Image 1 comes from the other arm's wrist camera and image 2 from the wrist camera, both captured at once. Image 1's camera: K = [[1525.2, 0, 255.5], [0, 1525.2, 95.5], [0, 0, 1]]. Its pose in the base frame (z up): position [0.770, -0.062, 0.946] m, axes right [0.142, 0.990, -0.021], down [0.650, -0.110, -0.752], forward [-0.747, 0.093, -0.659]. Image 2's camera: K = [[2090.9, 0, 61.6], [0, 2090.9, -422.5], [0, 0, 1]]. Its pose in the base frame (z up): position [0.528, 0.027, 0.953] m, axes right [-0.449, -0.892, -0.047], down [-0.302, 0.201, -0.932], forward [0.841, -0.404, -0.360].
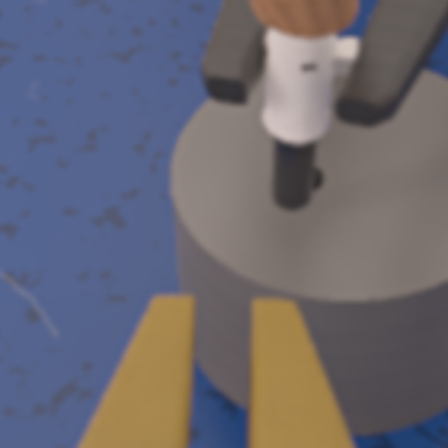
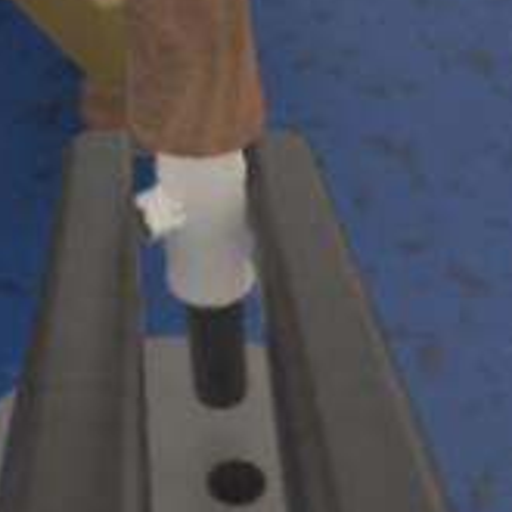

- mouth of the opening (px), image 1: (303, 178)
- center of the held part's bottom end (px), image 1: (291, 197)
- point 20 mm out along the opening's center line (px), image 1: (303, 46)
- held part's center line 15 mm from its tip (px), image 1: (298, 98)
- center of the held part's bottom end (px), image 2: (221, 391)
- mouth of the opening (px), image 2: (236, 482)
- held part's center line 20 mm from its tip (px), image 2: (203, 197)
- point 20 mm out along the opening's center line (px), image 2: (231, 285)
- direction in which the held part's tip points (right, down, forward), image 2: [0.10, 0.93, 0.36]
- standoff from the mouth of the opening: 3.5 mm
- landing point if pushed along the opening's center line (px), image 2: (222, 423)
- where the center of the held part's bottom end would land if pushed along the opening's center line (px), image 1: (291, 218)
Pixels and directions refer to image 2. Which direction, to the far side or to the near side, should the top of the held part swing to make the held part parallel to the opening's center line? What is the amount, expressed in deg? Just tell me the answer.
0 deg
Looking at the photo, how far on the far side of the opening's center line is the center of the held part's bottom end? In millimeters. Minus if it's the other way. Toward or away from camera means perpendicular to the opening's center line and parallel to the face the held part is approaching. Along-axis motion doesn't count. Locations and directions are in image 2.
+6.5
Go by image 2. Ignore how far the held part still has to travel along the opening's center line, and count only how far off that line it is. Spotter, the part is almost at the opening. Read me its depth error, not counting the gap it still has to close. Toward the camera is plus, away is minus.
-6.5 mm
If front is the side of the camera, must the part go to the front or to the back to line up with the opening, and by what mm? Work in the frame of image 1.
To the back, 6.5 mm.
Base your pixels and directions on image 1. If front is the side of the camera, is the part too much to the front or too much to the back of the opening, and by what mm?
Too much to the front, 6.5 mm.
